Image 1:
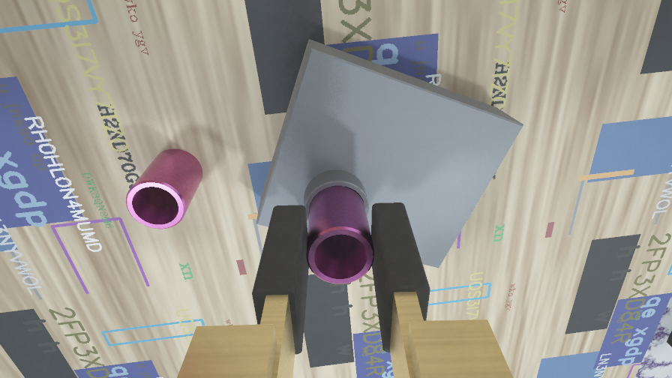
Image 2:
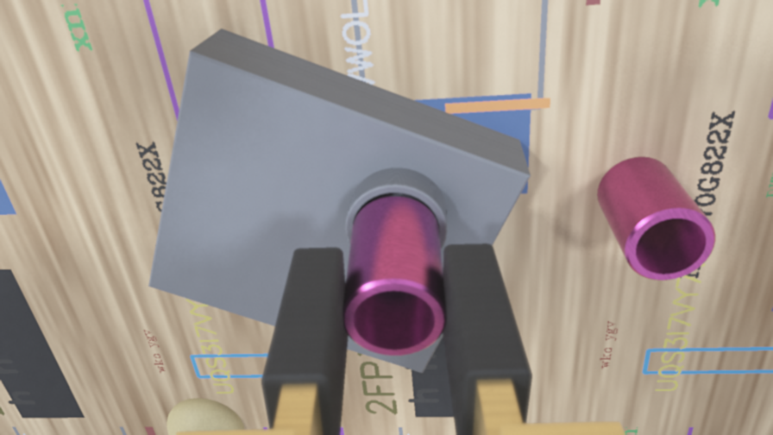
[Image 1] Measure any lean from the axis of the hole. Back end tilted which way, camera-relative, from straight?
Toward the camera.
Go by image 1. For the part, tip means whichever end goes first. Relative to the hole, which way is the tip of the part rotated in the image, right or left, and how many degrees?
Right, 2 degrees
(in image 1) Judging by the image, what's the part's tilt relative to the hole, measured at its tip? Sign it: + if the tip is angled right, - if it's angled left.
2°
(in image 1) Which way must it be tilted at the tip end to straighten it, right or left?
left
